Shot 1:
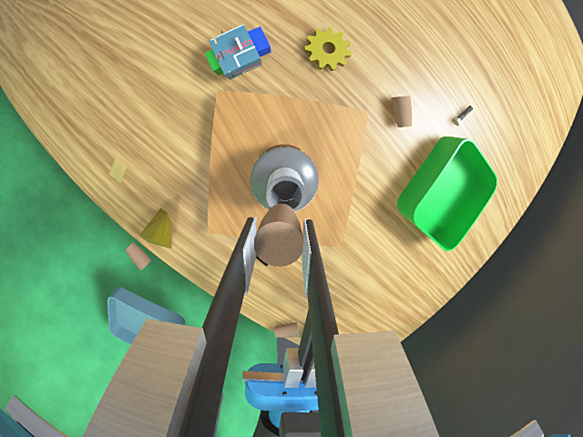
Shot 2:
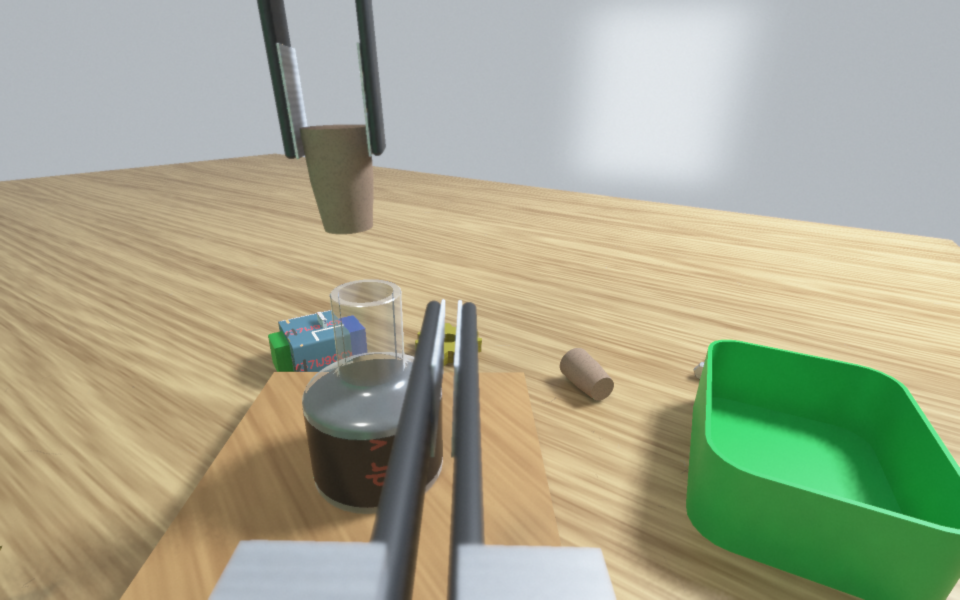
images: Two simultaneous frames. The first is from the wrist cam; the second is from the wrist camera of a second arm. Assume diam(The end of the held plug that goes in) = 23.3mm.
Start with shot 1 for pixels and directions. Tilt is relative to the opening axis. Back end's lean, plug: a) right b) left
b
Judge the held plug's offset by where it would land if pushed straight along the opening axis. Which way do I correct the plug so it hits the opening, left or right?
right
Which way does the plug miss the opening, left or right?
left
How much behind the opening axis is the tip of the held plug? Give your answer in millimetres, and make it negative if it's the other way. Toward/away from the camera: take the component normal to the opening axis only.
5
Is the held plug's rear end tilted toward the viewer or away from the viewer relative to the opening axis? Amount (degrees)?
0 degrees
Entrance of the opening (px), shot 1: (286, 196)
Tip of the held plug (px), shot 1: (281, 217)
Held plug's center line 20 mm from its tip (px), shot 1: (280, 230)
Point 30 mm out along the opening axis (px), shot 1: (287, 209)
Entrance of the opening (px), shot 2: (365, 291)
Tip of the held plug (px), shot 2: (349, 227)
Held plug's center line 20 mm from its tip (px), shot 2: (341, 176)
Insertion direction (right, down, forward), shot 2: [-0.02, 0.92, 0.40]
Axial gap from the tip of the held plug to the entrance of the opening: 30 mm
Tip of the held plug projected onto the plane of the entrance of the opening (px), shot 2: (355, 297)
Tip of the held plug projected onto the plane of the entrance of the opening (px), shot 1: (280, 203)
